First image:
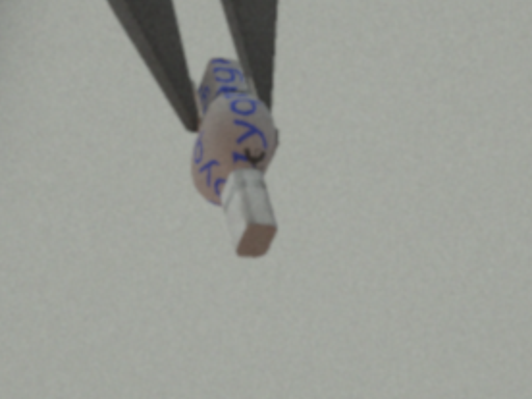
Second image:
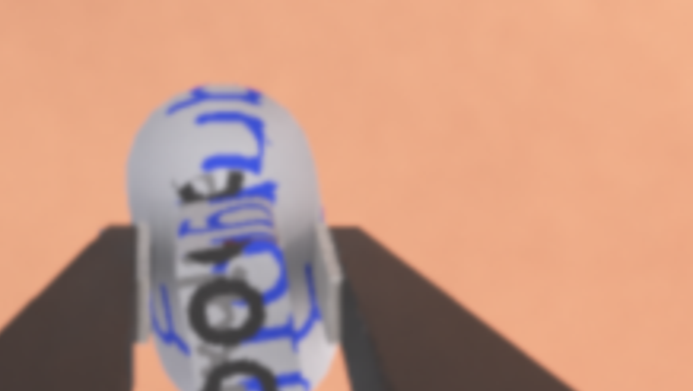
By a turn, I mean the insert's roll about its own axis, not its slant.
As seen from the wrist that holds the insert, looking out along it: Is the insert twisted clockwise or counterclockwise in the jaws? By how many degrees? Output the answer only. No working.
10° counterclockwise
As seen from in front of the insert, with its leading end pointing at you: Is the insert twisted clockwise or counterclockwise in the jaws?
clockwise
